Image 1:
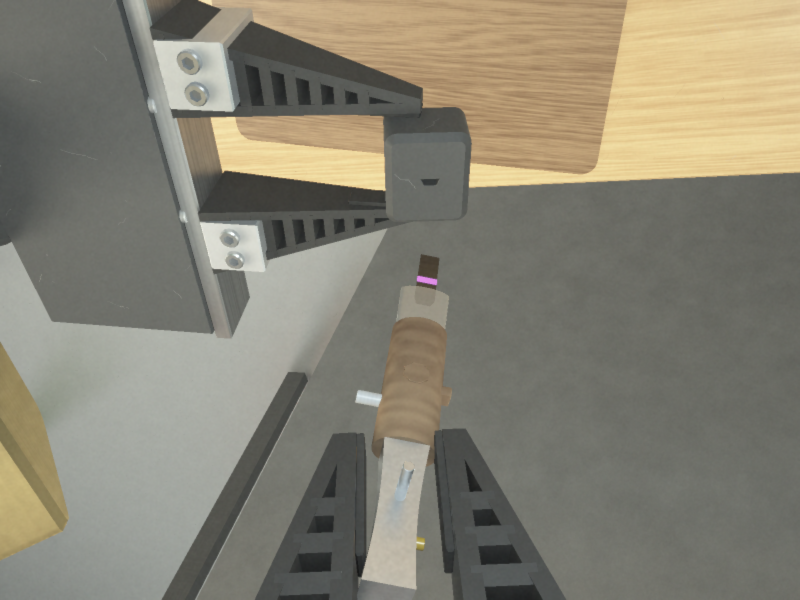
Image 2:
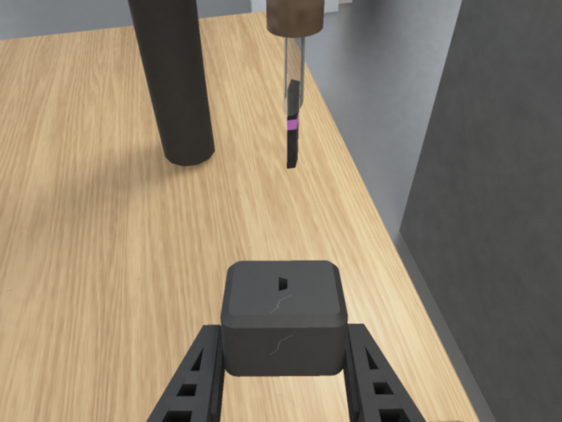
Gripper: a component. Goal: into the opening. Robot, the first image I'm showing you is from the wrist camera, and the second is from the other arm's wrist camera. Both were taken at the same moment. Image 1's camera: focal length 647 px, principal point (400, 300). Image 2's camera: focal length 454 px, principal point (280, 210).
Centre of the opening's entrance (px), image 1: (430, 182)
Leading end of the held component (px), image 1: (429, 258)
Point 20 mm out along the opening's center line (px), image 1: (436, 226)
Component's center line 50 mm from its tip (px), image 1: (405, 438)
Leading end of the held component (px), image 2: (292, 163)
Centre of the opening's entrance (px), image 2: (283, 283)
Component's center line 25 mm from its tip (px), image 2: (295, 21)
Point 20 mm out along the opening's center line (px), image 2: (283, 204)
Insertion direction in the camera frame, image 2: [0.00, 0.87, 0.50]
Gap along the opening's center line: 30 mm
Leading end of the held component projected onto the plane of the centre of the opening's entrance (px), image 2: (291, 290)
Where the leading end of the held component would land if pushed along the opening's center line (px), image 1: (421, 188)
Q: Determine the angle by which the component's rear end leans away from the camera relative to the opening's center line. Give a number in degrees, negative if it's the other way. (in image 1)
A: -1
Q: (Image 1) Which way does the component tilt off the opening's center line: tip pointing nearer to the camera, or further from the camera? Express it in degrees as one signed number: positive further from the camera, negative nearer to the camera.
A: 1
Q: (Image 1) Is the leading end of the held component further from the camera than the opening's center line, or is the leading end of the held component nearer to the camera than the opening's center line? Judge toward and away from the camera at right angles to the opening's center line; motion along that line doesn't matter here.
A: Further
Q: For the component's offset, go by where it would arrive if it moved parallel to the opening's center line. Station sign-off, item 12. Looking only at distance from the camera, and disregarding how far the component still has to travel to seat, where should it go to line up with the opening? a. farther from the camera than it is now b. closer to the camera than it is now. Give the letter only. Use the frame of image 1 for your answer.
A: b
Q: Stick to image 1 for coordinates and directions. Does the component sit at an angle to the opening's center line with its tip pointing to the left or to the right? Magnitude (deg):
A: Right, 9 degrees
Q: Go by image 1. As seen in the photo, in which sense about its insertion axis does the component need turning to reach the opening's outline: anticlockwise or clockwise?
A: anticlockwise
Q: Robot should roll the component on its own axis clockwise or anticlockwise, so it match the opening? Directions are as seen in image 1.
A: anticlockwise
